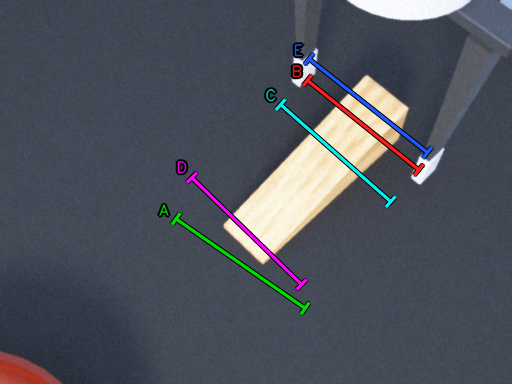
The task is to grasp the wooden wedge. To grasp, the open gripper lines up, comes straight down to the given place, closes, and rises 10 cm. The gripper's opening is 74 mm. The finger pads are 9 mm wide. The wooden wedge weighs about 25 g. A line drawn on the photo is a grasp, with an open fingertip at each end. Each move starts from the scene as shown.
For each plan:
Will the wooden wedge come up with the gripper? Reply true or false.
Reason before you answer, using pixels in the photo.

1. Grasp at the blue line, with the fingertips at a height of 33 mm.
Open fingertips: (309, 58) and (427, 152)
Way in: clear.
Between the pads: nothing. They close 5 mm short of it.
Answer: false

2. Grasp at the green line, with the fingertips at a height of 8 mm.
Open fingertips: (176, 218) and (305, 308)
Way in: clear.
Between the pads: nothing. They close 24 mm to the side of it.
Answer: false
